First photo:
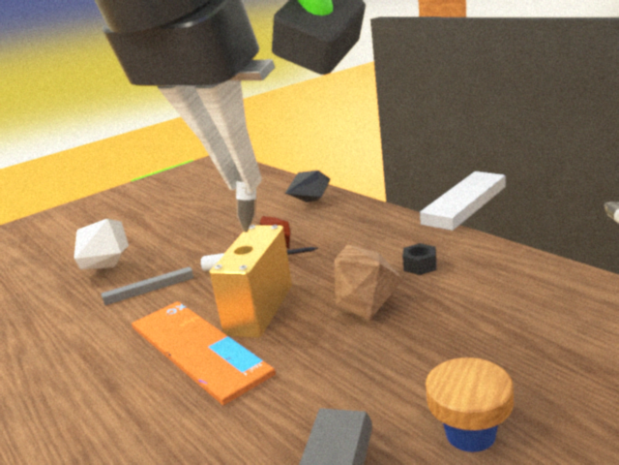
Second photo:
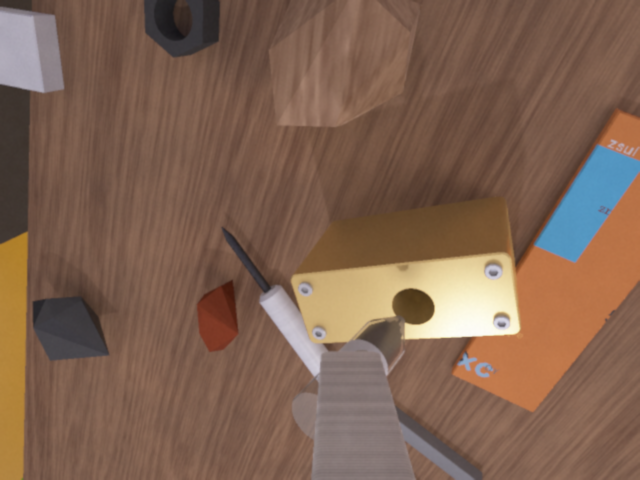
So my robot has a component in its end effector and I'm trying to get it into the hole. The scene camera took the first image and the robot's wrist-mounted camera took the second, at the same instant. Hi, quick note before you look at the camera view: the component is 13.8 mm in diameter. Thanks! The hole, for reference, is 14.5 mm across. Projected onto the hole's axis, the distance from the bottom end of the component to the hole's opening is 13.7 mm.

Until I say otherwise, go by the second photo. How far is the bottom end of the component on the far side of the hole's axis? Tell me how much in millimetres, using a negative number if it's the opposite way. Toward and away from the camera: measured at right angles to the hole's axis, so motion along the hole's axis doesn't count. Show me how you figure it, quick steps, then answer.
The second photo: tip at x=399, y=320, hole at x=413, y=306
The first photo: tip at x=245, y=232, hole at x=243, y=250
Let g be the gap along the axis, d the offset away from the second photo's camera, and s the offset to the right in the second photo
s ≈ -3.0 mm
In the second photo it looks 5.2 mm out along the axis: 0.54 g + 0.84 d + 0.01 s = 5.2
In the first photo it looks 12.4 mm out along the axis: 0.91 g + 0.33 d - 0.26 s = 12.4
Solving: g = 13.7 mm, d = -2.6 mm
Final answer: -2.6
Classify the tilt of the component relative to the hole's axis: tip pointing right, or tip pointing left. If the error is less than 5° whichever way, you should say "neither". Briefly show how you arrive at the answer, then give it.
Tip at x=399, y=320
10 mm back along its center line: x=386, y=336
If it were straight, that would be at x=394, y=339
The difference has a component of 8.4 px left
At about 3.48 px/mm, that's 8.4 / 3.48 = 2.4 mm
Its tail end leans asin(2.4 / 10) = 14° that way, so its tip points right
Final answer: Right
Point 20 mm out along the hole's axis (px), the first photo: x=238, y=224
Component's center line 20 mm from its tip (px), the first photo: x=246, y=204
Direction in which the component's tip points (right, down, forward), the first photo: [-0.03, 0.97, 0.25]
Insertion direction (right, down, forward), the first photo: [0.13, 0.90, 0.41]
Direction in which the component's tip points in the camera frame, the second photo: [0.52, -0.33, 0.79]
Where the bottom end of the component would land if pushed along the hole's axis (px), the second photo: x=406, y=297
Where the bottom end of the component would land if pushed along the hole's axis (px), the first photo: x=249, y=249
